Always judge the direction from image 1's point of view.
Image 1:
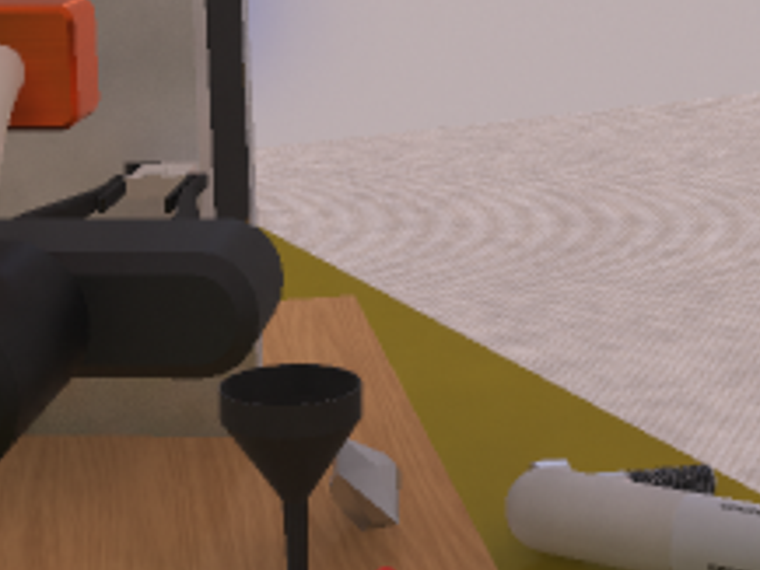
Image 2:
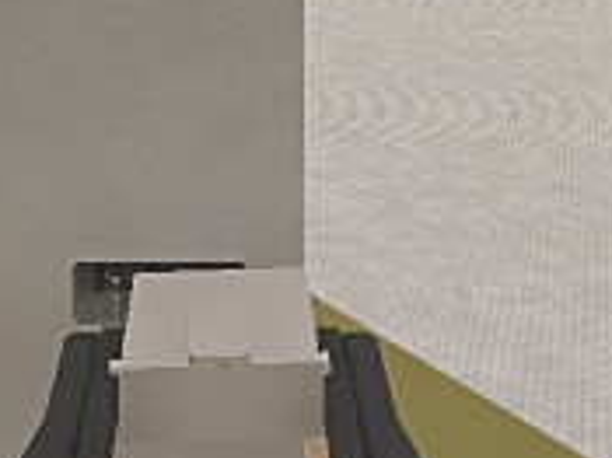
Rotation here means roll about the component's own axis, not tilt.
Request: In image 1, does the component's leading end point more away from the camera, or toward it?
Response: Away

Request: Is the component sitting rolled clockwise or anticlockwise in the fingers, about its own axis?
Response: Anticlockwise

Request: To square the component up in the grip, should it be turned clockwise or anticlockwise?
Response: Clockwise
